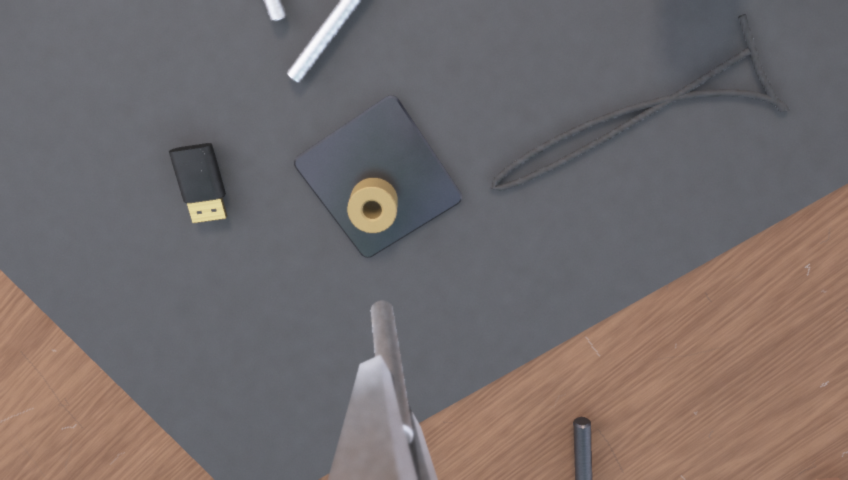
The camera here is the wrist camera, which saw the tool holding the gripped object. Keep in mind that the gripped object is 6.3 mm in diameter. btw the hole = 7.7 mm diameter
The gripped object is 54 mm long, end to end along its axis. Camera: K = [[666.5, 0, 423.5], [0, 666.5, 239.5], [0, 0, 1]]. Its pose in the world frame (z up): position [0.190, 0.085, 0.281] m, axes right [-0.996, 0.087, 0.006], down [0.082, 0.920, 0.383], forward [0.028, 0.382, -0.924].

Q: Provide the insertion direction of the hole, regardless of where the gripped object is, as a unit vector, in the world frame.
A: [0.00, 0.00, -1.00]

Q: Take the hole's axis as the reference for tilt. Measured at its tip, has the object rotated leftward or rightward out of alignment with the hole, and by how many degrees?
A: Leftward, 7°

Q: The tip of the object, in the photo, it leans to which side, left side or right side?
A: left

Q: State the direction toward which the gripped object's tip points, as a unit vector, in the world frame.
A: [0.11, -0.03, -0.99]

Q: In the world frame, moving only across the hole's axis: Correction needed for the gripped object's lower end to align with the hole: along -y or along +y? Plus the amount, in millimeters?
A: 0.5 mm +y

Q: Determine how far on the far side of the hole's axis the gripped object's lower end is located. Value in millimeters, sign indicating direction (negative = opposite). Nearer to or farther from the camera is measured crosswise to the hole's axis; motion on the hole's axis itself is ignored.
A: -2.6
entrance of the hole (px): (372, 210)
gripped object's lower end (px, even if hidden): (381, 309)
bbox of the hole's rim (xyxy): [362, 201, 381, 219]
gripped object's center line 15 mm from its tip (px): (385, 337)
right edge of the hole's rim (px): (381, 212)
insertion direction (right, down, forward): [-0.01, -0.38, 0.92]
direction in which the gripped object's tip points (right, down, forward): [-0.12, -0.40, 0.91]
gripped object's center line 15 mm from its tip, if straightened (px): (378, 337)
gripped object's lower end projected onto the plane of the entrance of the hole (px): (393, 207)
